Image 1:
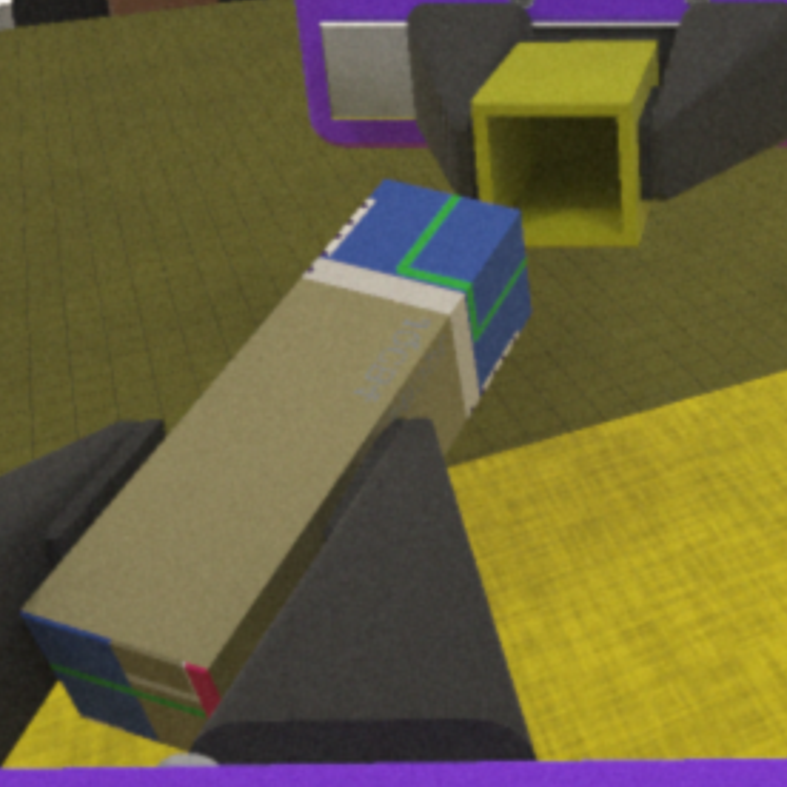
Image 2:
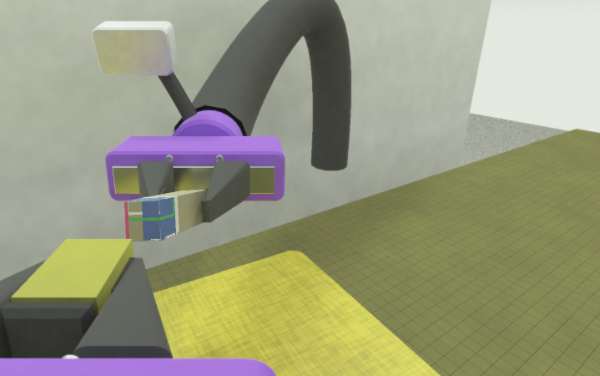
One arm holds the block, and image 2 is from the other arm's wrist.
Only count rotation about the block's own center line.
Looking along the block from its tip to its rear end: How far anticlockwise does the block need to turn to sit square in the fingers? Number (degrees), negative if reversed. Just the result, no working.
-3.6
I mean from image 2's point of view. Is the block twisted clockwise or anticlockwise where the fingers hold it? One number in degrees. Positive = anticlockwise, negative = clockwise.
3.6
